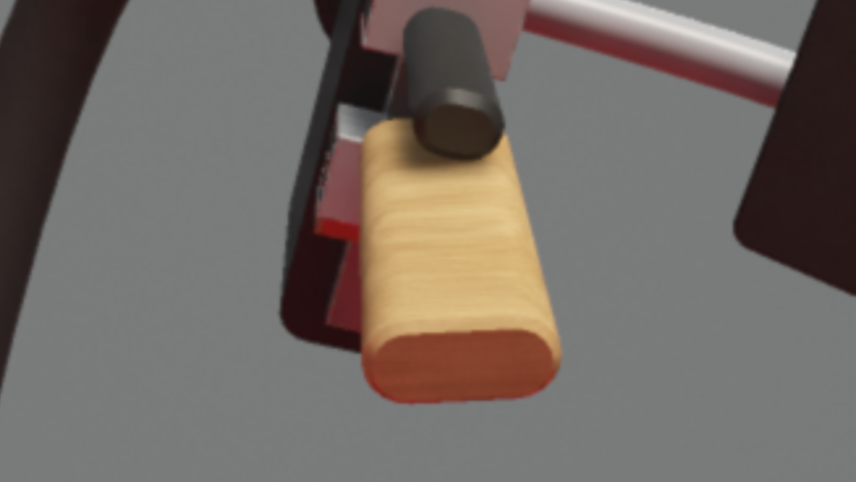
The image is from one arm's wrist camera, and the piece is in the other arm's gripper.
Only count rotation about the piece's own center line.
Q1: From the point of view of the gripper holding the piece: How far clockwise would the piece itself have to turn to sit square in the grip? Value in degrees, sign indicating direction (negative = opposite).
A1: -18
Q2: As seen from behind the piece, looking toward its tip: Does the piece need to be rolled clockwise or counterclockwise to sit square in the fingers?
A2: Counterclockwise
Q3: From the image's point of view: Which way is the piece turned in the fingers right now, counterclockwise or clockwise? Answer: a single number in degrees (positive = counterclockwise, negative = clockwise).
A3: 18
